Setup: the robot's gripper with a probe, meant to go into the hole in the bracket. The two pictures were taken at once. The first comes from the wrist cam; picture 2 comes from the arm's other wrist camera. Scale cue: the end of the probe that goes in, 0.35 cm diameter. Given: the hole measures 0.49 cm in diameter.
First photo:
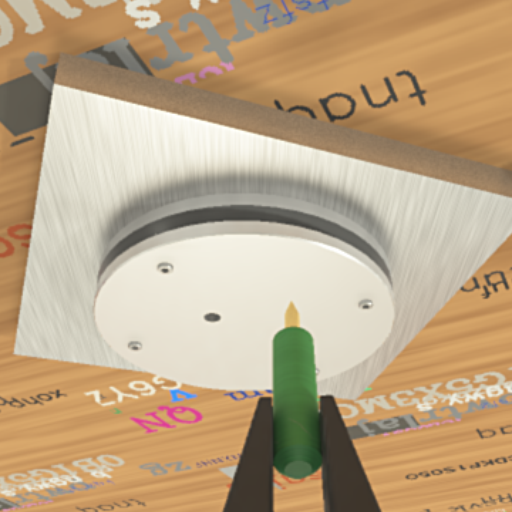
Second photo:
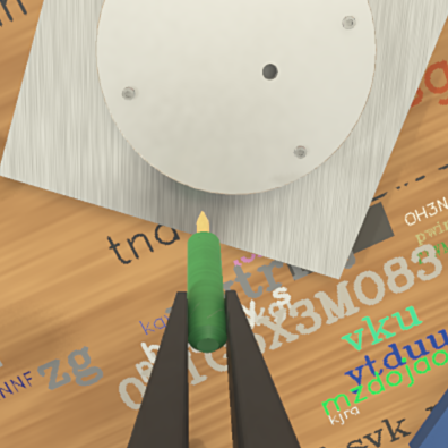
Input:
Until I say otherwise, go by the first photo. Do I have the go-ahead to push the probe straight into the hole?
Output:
No. Swing the probe's tail end 20° further from the camera, pivoting on its tip. Move the probe 19.8 mm to the left and 39.1 mm further from the camera. Then guide it straight in.
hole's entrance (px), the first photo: [212, 317]
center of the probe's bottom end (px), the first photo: [291, 301]
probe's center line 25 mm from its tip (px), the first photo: [294, 374]
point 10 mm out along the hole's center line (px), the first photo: [210, 348]
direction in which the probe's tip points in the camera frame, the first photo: [-0.07, -0.59, 0.81]
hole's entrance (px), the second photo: [270, 71]
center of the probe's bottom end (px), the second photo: [202, 211]
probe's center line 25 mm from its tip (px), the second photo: [204, 269]
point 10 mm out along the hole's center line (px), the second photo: [274, 74]
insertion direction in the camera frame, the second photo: [-0.09, -0.27, 0.96]
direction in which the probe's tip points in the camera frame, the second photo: [-0.07, -0.59, 0.81]
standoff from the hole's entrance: 19.8 mm
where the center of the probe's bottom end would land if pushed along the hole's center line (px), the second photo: [200, 194]
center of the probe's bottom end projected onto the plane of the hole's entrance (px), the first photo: [289, 233]
